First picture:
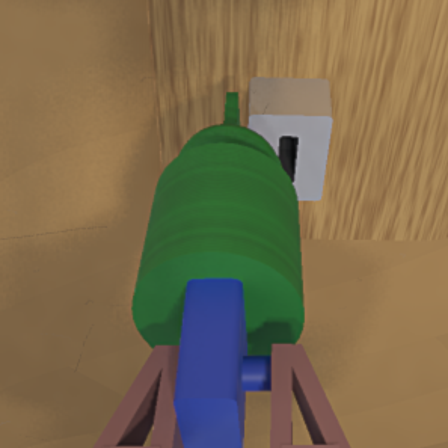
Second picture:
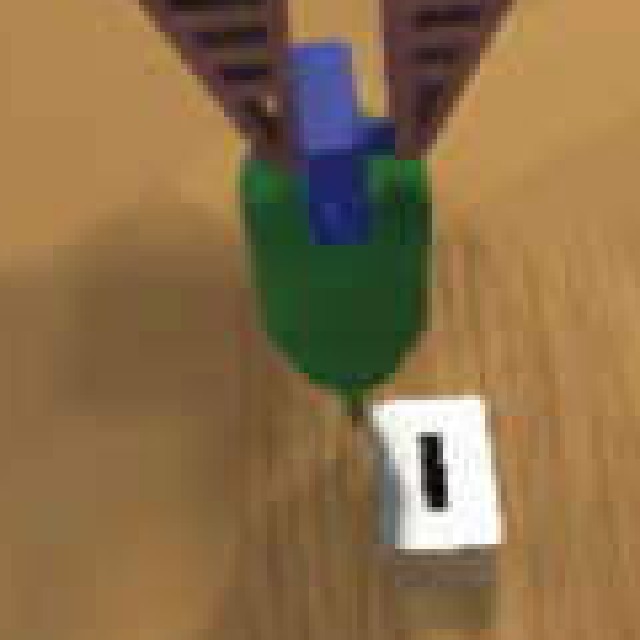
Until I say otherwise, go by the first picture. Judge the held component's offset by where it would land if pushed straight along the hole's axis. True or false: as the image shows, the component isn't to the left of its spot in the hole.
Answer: False
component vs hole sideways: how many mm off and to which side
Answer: 10 mm, left
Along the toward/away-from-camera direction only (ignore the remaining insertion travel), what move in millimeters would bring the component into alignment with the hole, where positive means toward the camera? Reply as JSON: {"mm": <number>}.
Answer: {"mm": -15}
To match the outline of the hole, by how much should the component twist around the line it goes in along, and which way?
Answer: Clockwise, 3°.
